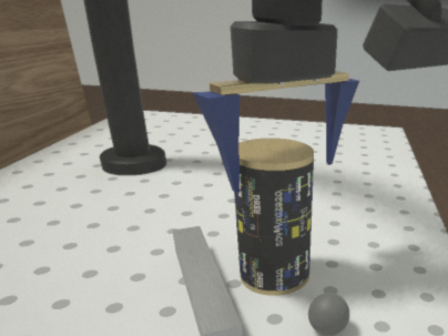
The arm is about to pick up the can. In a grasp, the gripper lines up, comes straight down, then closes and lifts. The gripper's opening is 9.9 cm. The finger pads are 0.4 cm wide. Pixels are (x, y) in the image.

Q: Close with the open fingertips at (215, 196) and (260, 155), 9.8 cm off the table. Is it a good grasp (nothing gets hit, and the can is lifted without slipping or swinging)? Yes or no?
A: No
